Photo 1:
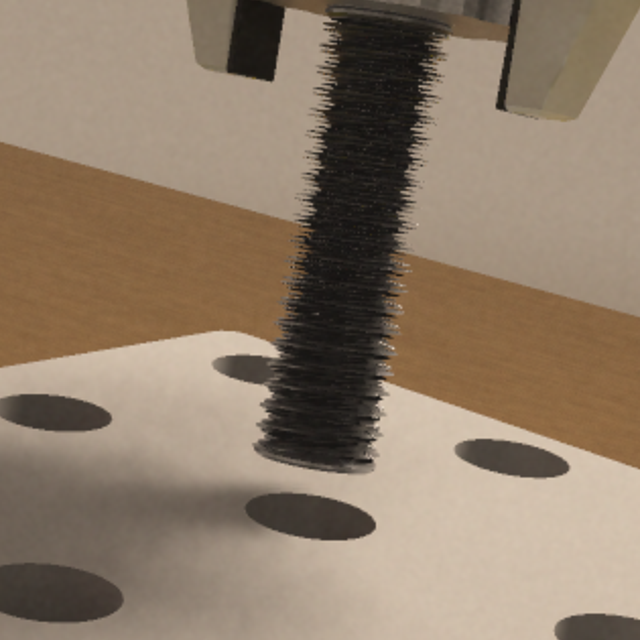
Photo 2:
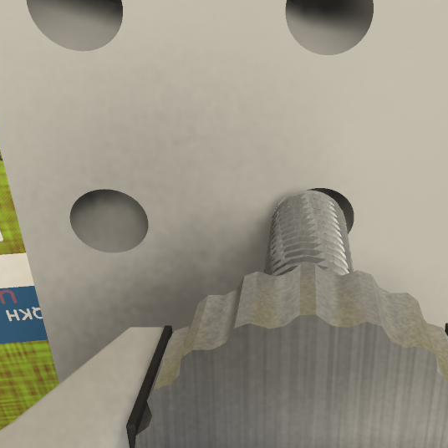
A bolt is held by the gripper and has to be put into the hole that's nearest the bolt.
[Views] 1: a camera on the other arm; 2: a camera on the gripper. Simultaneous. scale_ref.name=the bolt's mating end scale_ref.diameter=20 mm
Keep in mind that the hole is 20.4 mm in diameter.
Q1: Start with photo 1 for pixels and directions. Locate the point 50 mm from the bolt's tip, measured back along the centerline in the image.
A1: [369, 137]
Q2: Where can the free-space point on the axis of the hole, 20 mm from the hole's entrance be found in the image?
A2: [329, 392]
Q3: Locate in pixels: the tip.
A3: [314, 461]
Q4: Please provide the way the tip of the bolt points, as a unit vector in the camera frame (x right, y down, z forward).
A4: [-0.16, 0.97, 0.16]
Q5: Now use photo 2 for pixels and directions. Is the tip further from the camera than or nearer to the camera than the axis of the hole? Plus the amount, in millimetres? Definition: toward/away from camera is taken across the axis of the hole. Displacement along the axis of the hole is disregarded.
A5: Nearer, 4 mm
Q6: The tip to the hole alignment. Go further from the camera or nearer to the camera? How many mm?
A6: Further, 4 mm
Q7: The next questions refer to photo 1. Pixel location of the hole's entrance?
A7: [310, 516]
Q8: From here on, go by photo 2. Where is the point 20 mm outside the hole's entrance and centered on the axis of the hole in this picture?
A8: [325, 262]
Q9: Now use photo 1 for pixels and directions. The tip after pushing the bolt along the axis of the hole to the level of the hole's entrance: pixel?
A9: [307, 505]
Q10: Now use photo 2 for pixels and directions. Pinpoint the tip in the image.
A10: [308, 223]
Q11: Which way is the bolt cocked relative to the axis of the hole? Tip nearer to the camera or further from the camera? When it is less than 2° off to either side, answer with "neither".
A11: Further
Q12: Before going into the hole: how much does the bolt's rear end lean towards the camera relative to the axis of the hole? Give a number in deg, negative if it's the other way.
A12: 9
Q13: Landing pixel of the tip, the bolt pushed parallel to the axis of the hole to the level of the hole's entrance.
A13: [306, 208]
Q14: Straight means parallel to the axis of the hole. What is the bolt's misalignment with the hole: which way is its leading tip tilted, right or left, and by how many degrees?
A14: Right, 3 degrees
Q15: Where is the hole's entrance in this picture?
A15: [317, 219]
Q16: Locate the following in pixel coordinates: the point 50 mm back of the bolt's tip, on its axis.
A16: [309, 332]
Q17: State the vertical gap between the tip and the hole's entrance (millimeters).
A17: 7 mm
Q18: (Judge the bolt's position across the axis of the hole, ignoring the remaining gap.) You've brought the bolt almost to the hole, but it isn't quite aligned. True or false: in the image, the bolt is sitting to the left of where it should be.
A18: True
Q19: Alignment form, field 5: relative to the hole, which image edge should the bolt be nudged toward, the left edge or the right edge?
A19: Right edge
